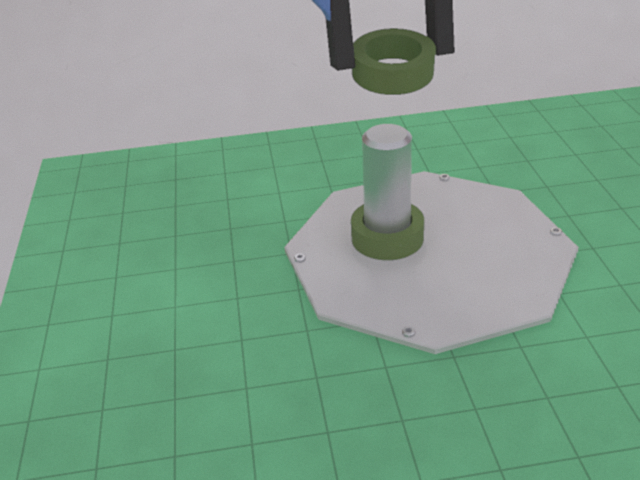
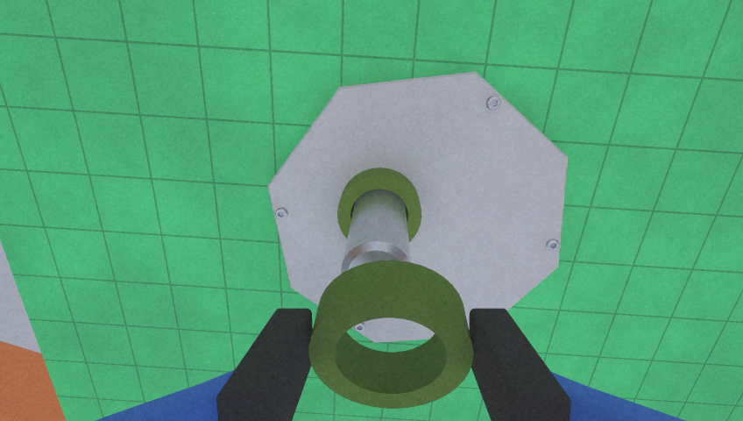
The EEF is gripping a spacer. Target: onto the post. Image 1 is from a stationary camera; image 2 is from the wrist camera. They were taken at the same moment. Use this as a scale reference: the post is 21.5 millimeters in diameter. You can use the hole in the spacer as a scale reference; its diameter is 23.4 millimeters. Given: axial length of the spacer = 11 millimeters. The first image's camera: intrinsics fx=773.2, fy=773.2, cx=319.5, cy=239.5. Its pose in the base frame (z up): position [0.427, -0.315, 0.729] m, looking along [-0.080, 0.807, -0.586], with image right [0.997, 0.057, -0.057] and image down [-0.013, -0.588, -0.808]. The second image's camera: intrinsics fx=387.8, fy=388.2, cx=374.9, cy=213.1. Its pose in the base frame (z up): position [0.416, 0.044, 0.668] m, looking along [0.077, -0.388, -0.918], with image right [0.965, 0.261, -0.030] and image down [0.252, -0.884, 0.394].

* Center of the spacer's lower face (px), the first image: [392, 73]
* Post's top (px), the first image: [386, 133]
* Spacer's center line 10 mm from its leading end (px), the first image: [393, 51]
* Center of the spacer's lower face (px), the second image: [390, 317]
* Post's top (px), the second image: [376, 276]
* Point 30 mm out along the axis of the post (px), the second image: [372, 347]
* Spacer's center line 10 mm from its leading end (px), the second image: [390, 352]
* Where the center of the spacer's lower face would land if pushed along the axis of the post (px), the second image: [390, 262]
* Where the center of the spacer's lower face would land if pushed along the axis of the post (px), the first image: [392, 127]

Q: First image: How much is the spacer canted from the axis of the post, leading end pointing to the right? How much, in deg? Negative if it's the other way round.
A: -1

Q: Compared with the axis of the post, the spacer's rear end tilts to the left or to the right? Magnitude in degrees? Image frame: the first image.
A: 1° right

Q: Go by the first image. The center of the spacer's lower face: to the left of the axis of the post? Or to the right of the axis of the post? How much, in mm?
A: 3 mm right

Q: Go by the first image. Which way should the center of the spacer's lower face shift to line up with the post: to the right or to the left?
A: Left

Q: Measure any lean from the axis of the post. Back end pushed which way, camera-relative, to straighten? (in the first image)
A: Away from the camera.

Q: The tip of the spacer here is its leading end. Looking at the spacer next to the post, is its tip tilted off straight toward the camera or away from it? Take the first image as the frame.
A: Its tip is tilted off away from the camera.

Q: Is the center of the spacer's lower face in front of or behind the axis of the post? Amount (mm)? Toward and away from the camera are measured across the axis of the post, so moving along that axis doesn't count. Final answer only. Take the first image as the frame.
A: 6 mm behind

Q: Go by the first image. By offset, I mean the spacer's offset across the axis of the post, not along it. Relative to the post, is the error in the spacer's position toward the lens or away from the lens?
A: Away from the lens

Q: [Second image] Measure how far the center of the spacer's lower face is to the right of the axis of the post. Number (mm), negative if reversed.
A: +4
